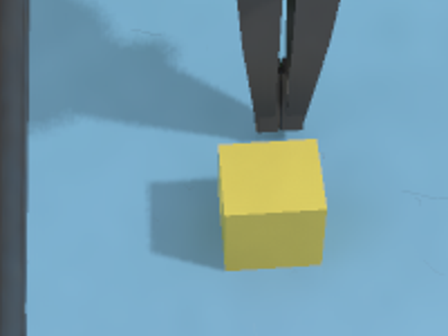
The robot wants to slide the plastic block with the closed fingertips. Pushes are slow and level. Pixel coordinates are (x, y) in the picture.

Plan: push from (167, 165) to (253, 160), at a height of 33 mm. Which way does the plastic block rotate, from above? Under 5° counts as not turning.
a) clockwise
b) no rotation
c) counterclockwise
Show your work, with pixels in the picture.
In the picture, it goes mostly right.
The center of mass is at (270, 205). Projected to the push's height, it's at (271, 185).
The push's line passes above the center of mass.
Pushing right, above the center of mass, turns it clockwise.
Answer: a
